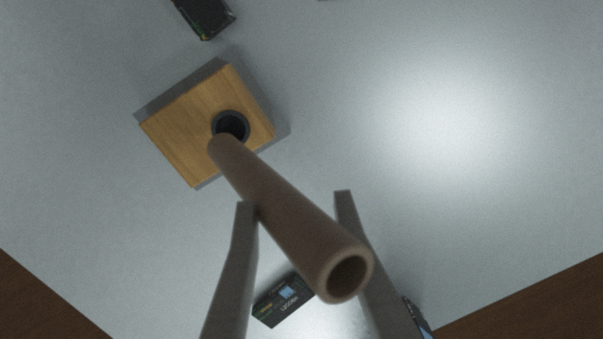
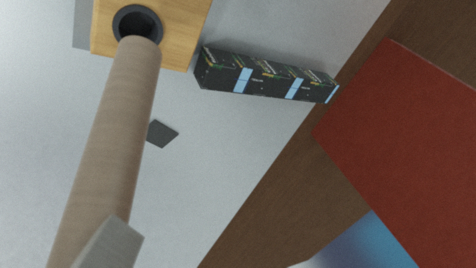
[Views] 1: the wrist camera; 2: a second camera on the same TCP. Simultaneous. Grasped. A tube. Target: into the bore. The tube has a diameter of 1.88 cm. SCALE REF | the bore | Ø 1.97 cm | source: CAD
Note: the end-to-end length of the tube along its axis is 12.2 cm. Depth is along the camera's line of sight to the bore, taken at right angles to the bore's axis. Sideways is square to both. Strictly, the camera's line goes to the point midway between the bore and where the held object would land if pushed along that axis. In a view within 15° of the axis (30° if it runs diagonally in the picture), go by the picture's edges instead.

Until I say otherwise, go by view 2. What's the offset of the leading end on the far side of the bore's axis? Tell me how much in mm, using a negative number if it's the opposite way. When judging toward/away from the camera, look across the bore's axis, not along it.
-2.9
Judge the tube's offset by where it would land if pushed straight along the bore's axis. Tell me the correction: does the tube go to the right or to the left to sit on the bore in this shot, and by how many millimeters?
To the right, 2.0 millimeters
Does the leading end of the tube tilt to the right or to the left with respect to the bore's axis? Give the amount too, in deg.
right, 22 degrees
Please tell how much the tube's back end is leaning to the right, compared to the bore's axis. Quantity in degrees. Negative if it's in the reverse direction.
-22
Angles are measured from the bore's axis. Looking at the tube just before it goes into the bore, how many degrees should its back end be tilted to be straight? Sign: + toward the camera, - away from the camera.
+14°
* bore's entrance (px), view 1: x=230, y=129
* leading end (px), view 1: x=223, y=148
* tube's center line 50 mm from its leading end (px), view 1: x=253, y=179
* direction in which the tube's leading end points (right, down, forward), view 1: [-0.47, -0.33, 0.82]
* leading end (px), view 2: x=140, y=52
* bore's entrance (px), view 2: x=138, y=30
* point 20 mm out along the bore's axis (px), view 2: x=144, y=48
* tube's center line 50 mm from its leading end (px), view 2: x=114, y=154
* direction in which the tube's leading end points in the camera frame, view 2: [0.00, -0.88, 0.48]
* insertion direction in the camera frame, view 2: [-0.38, -0.69, 0.62]
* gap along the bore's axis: 28.2 mm
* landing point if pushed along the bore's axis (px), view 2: x=133, y=26
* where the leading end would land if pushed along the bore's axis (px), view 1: x=231, y=135
